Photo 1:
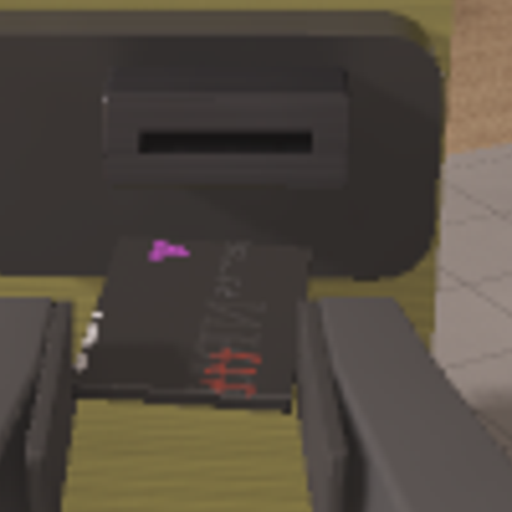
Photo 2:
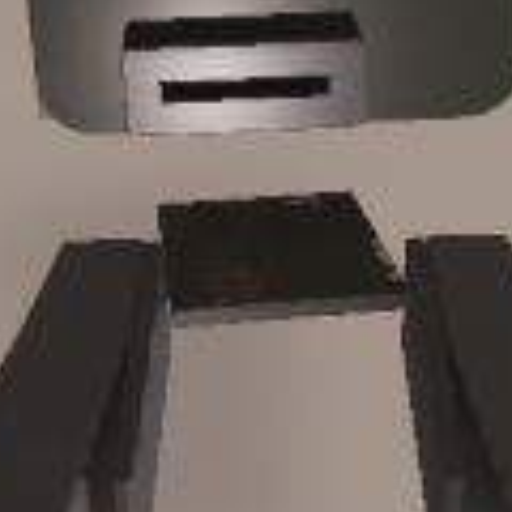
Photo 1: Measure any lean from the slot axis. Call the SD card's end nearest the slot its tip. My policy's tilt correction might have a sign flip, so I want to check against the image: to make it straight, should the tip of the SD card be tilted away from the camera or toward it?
The tip should be tilted away from the camera.

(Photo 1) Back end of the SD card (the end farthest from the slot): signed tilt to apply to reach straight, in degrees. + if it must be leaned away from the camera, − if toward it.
-6.7°

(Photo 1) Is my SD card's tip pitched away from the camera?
No.

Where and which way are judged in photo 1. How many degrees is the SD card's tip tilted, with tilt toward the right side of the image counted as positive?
4.4°
